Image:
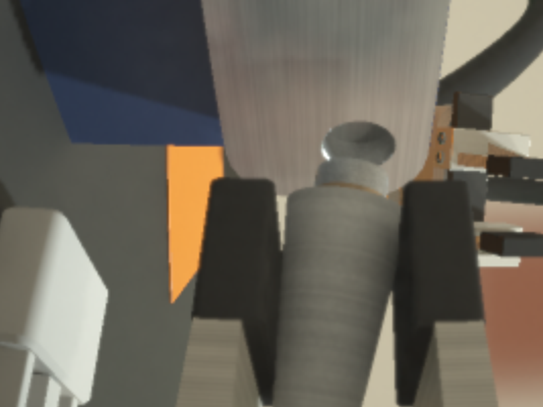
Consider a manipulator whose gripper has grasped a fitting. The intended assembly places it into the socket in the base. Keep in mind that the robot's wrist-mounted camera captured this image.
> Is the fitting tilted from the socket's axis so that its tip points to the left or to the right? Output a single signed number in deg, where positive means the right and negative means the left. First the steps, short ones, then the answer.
Tip at x=353, y=172
20 mm back along its center line: x=330, y=318
If it were straight, that would be at x=353, y=305
The difference has a component of 24.1 px to the left
At about 8.33 px/mm, that's 24.1 / 8.33 = 2.9 mm
Its back end leans asin(2.9 / 20) = 8° that way, so its tip points to the right
=> 8

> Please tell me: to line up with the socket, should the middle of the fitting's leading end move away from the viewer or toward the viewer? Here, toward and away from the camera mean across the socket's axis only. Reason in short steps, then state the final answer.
Tip at x=353, y=172, socket at x=358, y=146
Gap along the axis ≈ 12.0 mm
Pushed straight in, it lands at x=352, y=107
Its miss has a component of 38.8 px toward the viewer
Scale that way ≈ 4.51 px/mm
Offset = 38.8 / 4.51 = 8.6 mm
=> Away

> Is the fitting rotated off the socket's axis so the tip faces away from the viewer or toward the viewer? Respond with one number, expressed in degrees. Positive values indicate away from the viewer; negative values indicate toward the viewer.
-15

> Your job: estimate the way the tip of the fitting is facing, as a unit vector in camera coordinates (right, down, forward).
[0.14, -0.86, 0.49]

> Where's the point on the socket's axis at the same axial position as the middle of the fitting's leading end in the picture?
x=359, y=210
